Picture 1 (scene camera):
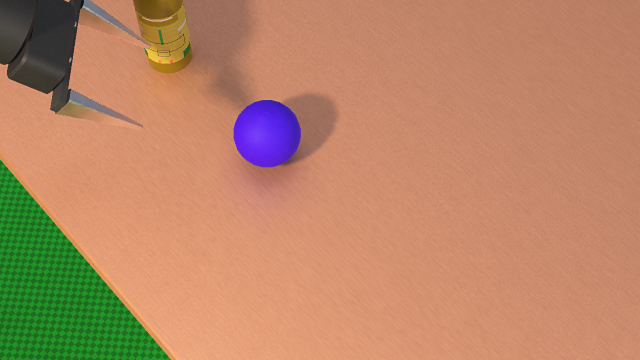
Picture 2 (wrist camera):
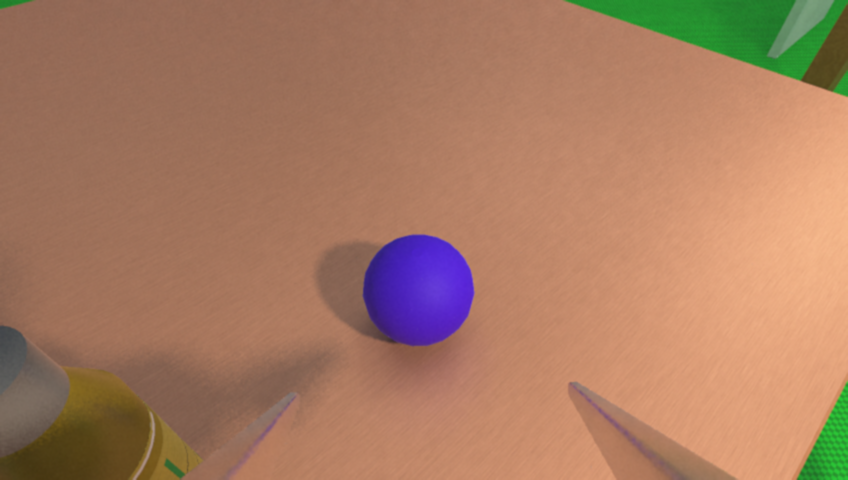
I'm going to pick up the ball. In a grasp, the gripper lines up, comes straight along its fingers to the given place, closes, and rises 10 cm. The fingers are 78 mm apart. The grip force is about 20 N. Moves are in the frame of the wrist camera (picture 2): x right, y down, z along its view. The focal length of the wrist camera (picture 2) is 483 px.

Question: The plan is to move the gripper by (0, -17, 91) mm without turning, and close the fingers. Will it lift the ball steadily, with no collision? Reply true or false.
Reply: false

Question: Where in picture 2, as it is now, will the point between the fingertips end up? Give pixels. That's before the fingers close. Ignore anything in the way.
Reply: (429, 296)
